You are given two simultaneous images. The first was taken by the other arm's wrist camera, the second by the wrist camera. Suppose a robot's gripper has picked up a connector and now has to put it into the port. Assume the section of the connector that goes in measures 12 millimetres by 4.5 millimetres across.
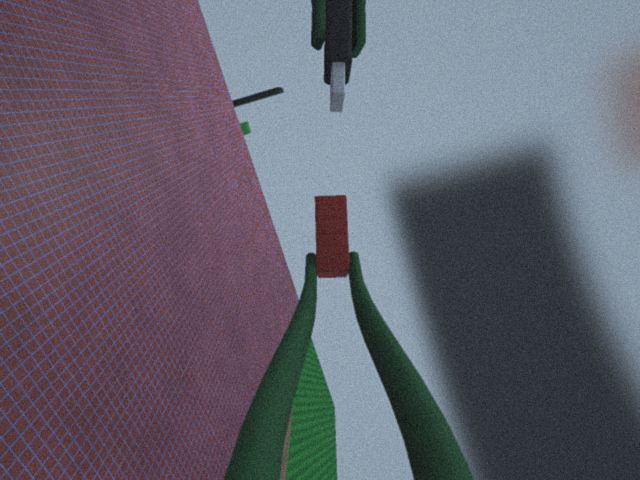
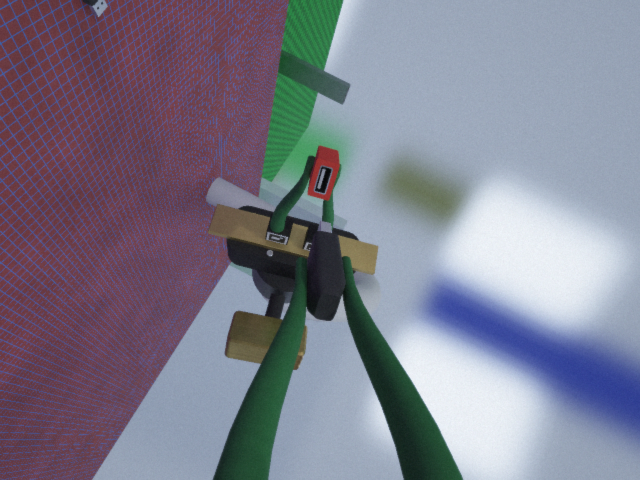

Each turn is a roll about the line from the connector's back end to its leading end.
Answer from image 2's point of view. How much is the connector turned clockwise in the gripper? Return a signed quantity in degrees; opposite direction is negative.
14
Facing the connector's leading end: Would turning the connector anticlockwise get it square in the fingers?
No
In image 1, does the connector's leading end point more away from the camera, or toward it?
Toward
